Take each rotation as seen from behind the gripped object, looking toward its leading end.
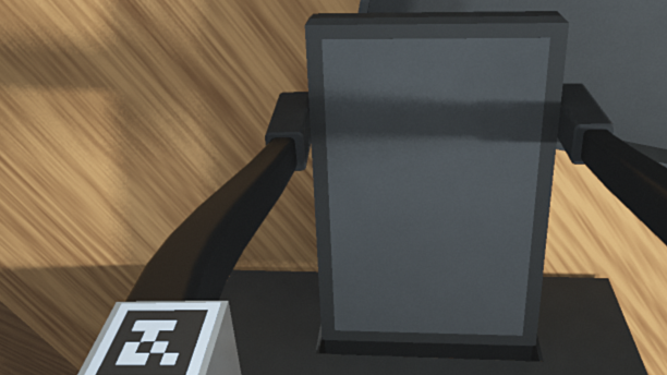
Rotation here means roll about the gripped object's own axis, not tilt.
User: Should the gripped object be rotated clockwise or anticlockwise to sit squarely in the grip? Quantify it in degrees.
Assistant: anticlockwise, 2°

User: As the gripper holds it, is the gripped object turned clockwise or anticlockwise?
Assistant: clockwise
